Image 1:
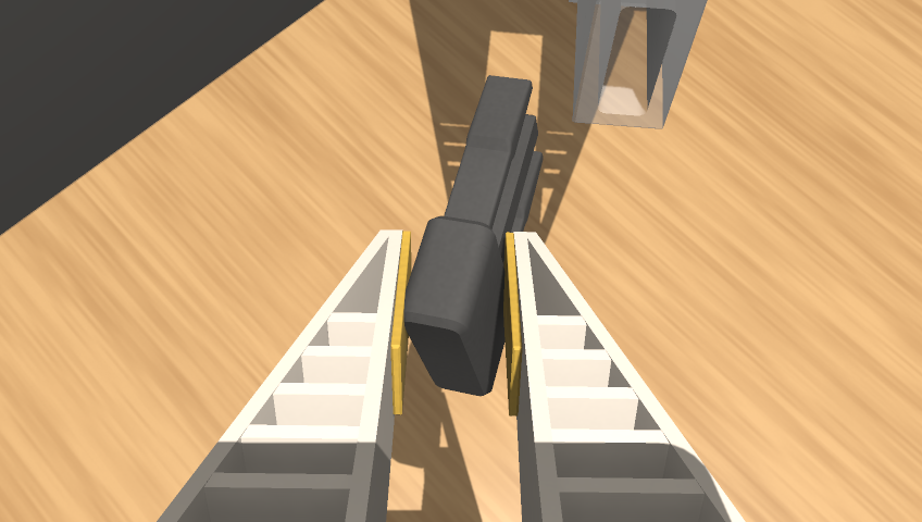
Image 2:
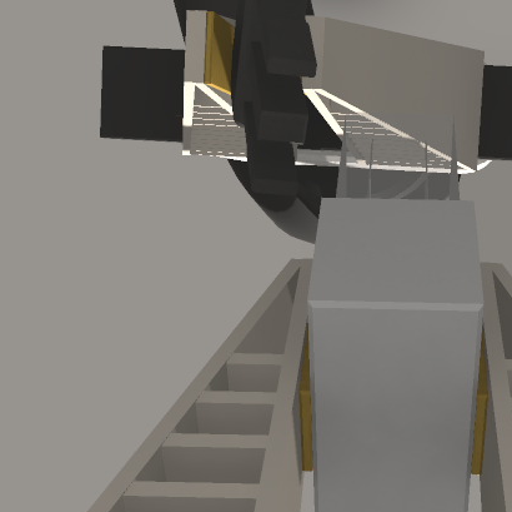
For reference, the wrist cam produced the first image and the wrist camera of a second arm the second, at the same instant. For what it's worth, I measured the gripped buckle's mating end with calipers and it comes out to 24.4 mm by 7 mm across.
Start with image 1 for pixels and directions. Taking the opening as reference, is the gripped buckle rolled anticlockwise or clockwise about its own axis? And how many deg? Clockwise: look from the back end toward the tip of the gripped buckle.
10° anticlockwise

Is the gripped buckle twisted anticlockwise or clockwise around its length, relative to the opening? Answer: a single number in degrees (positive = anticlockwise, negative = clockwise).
+10

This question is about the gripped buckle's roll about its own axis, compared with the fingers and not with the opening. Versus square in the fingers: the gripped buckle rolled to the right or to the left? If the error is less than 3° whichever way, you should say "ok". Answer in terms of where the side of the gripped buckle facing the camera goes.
left

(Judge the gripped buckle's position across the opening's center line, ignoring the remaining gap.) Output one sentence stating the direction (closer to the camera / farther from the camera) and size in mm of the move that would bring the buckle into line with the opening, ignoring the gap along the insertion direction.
Move it 9.9 mm closer to the camera.

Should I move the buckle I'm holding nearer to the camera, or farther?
I should move it nearer.

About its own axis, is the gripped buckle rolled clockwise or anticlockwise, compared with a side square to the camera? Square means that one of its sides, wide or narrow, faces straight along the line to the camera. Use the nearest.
anticlockwise

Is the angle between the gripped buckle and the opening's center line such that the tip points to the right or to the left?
right

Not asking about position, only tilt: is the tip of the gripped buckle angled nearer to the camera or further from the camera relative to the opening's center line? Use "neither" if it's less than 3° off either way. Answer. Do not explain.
neither

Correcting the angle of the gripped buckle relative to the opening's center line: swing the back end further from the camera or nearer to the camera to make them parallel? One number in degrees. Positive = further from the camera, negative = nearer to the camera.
-1

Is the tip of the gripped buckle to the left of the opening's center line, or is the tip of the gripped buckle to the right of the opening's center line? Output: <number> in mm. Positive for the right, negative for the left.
-18.0

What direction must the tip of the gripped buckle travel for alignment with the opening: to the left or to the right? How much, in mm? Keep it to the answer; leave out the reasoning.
18.0 mm right

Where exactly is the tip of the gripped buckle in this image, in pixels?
(516, 119)

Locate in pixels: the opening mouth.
(634, 65)

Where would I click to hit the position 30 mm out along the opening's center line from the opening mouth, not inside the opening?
(633, 238)

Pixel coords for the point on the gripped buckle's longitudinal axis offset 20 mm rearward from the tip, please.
(486, 225)

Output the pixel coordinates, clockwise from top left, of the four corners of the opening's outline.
(621, 5), (678, 10), (645, 116), (596, 112)

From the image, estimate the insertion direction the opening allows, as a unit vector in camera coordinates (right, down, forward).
[0.09, -0.89, 0.45]

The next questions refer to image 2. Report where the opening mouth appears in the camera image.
(397, 212)

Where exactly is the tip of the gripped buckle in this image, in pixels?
(283, 129)

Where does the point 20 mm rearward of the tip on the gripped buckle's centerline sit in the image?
(273, 72)

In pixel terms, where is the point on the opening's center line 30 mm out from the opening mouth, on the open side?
(399, 125)

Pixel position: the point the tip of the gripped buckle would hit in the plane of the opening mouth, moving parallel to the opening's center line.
(280, 140)

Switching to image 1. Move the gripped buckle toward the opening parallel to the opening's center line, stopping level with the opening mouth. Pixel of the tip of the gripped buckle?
(518, 102)

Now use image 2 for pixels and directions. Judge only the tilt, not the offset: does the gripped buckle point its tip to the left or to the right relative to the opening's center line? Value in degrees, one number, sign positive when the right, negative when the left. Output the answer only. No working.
+10

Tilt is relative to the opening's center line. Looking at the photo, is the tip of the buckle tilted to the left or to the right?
To the right.
